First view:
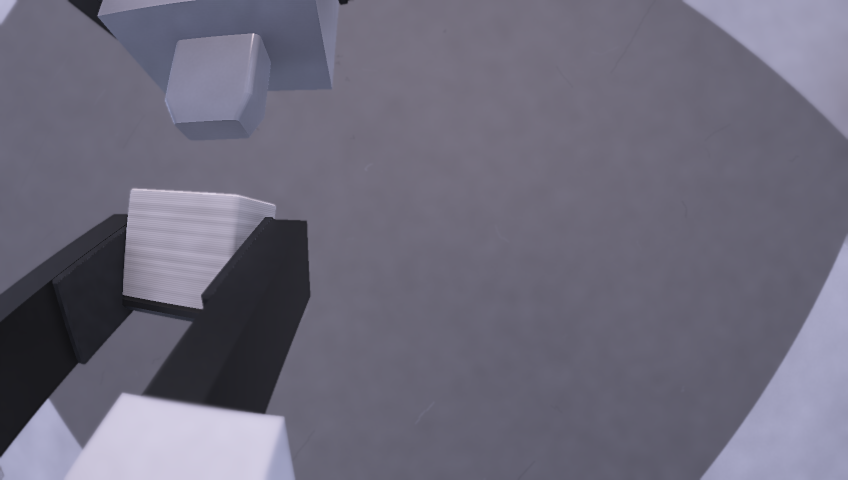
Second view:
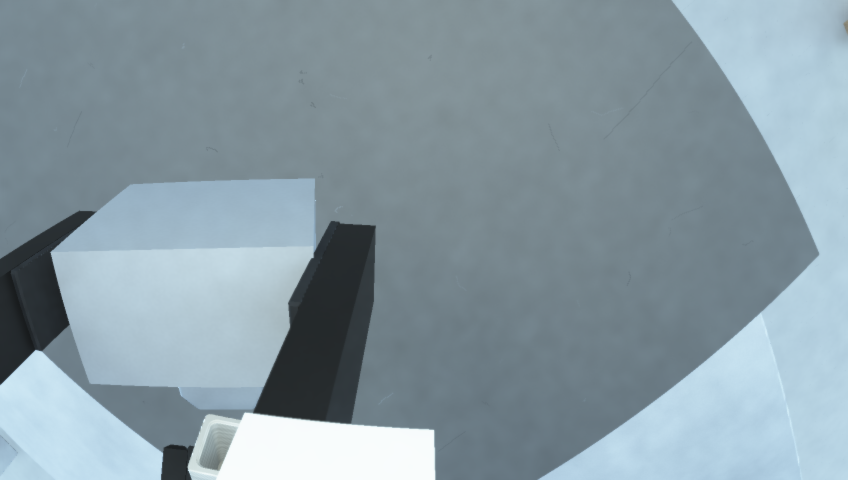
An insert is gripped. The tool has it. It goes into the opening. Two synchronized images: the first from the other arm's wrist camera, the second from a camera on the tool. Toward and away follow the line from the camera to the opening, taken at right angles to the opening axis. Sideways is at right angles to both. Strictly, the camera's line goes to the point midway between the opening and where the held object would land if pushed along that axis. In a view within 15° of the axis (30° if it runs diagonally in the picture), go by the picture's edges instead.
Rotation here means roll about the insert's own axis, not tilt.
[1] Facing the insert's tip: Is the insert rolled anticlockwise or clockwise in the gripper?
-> Clockwise

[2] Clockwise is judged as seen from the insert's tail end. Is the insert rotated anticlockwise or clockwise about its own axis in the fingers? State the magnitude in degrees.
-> Anticlockwise, 12°
